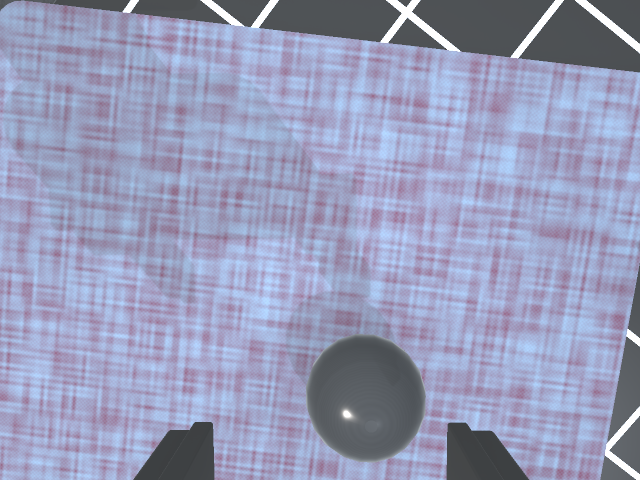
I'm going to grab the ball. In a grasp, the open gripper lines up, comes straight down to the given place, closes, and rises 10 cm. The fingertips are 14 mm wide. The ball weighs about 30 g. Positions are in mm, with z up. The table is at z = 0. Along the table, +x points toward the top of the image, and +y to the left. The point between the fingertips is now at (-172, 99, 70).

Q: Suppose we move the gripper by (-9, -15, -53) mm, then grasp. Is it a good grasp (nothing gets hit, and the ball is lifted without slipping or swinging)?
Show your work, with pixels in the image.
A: Open fingertips: (288, 394) and (444, 394)
Their height above the table: 16 mm
Way in: clear.
The fingers overlap it by 29 mm from their tips.
Width at the pads: 45 mm
Once gripped, the pads press on it head-on.
Weight: about 30 g
Center of mass: (364, 394), 3 mm horizontally from the middle of where it's gripped
The pads can hold that.
Answer: Yes.

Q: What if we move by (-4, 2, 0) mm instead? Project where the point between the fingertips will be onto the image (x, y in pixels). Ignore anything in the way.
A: (321, 463)

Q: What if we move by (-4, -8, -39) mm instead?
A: (350, 398)

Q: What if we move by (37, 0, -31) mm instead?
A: (329, 294)
